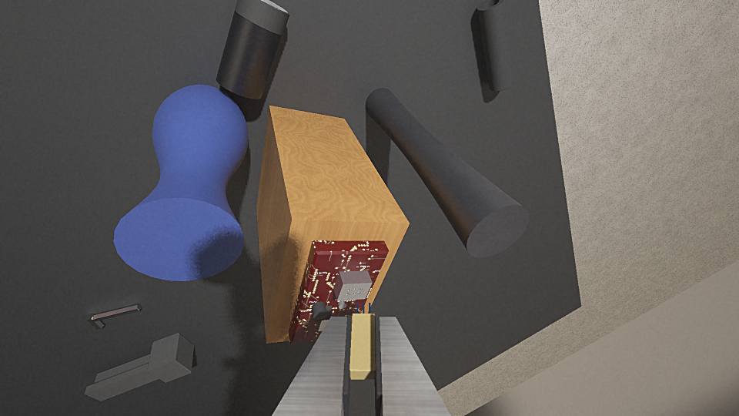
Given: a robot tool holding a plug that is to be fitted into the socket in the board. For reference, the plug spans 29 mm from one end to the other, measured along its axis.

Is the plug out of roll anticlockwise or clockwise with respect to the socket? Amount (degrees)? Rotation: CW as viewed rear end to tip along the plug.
Hard to tell from this view: somewhere between 3 deg anticlockwise and 34 deg anticlockwise. I'd look again from closer, or from another side.
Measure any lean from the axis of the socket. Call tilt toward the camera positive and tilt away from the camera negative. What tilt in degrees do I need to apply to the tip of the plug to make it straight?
+8°
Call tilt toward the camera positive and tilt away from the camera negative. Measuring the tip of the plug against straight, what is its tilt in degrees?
-8°
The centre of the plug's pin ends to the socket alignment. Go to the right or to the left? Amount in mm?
1.7 mm left
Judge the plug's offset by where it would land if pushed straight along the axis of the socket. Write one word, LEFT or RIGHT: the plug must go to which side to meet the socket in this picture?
LEFT
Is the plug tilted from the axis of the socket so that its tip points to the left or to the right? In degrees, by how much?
17 deg right
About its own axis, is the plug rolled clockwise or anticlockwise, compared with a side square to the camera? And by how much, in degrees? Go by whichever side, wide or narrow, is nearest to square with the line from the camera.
Can't tell exactly from this view: probably between 24 deg clockwise and 7 deg anticlockwise. A closer look or another angle would help.
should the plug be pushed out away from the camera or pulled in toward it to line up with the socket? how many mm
pushed out away from the camera, 2.9 mm
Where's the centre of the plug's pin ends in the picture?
[363, 305]
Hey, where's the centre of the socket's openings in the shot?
[354, 291]
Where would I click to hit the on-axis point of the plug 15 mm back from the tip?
[363, 338]
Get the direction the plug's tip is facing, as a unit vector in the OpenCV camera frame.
[0.00, -0.57, 0.82]
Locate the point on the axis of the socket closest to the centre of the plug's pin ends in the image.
[360, 310]
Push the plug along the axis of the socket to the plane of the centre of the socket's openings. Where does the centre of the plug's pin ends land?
[357, 286]
